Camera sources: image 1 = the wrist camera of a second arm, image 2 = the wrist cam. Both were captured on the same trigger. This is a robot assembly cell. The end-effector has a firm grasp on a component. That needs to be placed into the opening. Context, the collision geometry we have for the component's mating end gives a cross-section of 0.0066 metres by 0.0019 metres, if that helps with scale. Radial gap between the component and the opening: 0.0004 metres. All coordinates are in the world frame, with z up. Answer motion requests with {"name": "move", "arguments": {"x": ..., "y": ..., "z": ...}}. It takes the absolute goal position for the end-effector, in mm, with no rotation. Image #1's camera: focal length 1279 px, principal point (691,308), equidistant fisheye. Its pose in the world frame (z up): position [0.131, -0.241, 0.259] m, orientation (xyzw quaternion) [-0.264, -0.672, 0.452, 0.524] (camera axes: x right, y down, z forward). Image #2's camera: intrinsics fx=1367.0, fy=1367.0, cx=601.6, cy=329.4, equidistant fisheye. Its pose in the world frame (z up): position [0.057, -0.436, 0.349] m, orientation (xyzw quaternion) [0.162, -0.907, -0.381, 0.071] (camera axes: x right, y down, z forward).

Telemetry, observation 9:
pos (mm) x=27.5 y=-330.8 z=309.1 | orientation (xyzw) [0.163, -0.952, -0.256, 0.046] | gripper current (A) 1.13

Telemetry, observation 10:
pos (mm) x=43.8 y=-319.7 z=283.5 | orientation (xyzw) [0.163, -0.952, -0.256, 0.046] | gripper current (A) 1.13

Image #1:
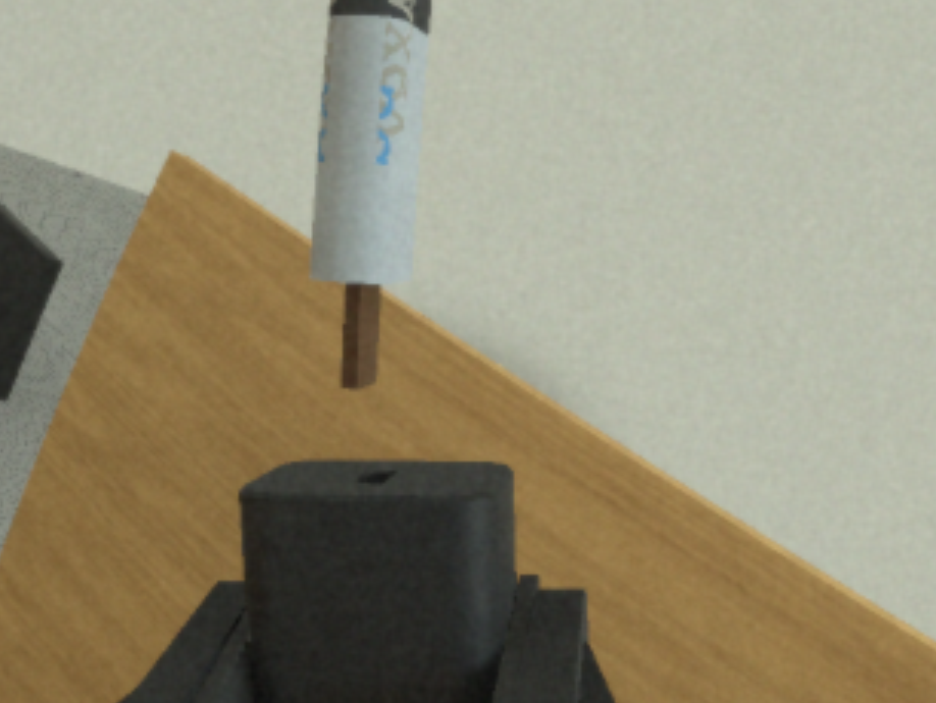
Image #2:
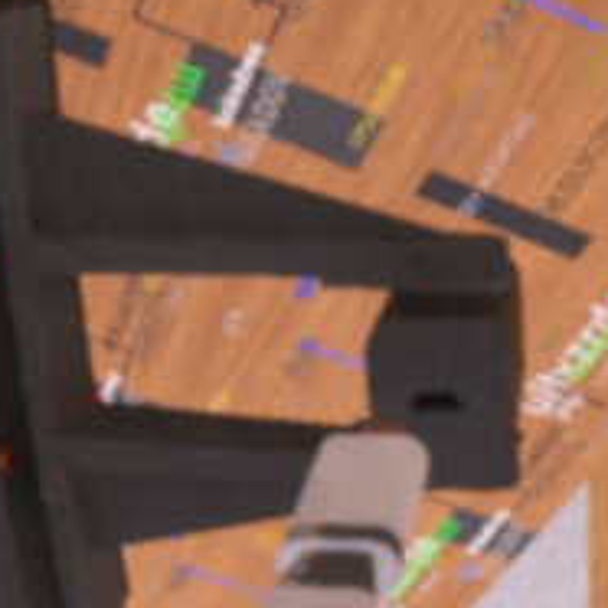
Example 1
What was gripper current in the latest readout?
1.13 A
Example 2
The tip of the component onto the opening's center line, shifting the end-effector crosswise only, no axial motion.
{"name": "move", "arguments": {"x": 38.2, "y": -321.9, "z": 283.4}}
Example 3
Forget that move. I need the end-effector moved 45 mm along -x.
{"name": "move", "arguments": {"x": -1.2, "y": -319.7, "z": 283.5}}
